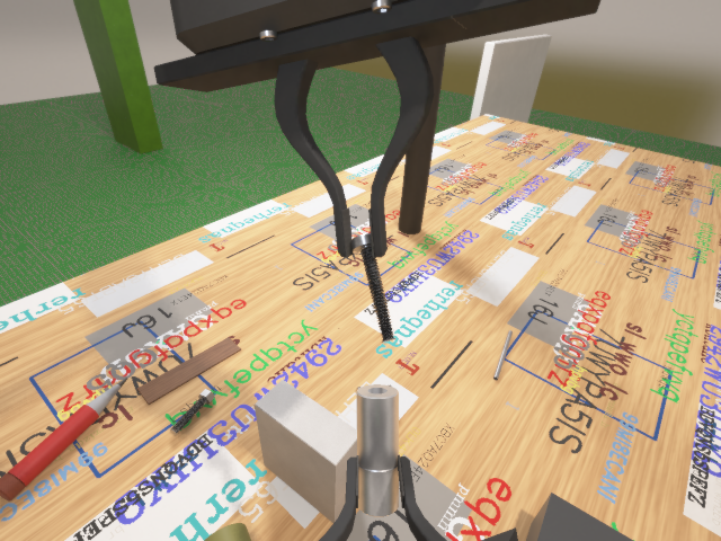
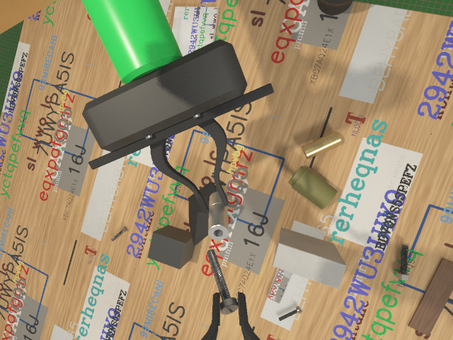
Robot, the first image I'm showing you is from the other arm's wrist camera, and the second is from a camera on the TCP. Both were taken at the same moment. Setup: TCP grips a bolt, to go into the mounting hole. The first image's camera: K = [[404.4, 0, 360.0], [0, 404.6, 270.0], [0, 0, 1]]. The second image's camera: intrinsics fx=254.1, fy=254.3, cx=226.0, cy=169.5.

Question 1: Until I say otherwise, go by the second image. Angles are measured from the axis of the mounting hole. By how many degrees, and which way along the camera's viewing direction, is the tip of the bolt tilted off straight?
7° toward the camera
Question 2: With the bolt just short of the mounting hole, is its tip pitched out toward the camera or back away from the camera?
Out toward the camera
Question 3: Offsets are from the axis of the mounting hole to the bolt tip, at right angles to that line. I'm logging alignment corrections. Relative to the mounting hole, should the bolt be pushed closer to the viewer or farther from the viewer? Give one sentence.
It should be pushed farther from the viewer.
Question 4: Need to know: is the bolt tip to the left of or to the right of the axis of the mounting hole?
Left
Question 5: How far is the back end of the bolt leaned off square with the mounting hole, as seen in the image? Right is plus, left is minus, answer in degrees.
17°
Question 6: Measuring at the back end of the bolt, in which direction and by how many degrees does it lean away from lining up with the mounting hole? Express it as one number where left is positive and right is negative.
-17°
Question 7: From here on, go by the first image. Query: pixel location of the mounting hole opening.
(377, 390)
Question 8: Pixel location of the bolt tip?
(389, 340)
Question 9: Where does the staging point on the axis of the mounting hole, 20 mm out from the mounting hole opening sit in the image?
(377, 330)
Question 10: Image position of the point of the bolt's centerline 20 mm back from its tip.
(374, 281)
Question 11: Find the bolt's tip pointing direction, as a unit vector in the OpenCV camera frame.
[0.22, 0.95, -0.20]
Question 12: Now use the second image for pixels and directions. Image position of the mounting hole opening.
(218, 233)
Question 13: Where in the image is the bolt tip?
(210, 251)
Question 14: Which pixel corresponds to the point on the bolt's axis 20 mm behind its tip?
(220, 281)
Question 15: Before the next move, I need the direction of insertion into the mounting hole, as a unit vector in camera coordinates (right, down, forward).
[-0.03, -0.51, 0.86]
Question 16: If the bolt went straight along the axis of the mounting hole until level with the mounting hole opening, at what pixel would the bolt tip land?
(211, 230)
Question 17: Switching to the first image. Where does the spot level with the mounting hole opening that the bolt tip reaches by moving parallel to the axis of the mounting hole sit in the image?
(389, 394)
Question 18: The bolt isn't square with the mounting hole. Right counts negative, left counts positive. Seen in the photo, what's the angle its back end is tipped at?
13°
